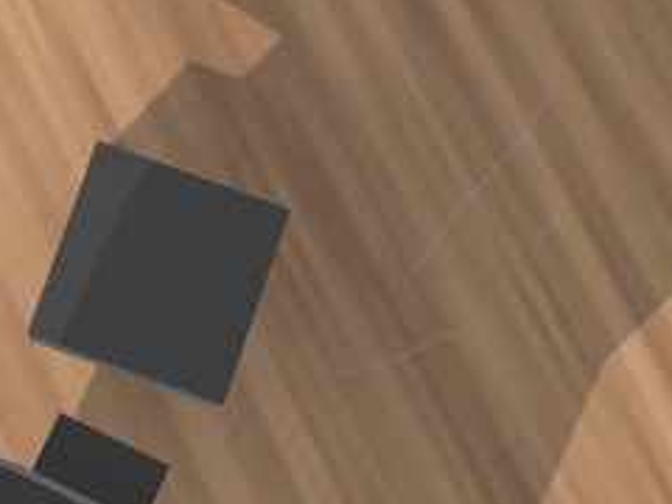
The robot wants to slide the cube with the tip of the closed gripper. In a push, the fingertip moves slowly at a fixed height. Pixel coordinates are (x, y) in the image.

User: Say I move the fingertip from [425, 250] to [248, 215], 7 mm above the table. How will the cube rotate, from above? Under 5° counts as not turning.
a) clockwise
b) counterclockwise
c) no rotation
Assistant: b
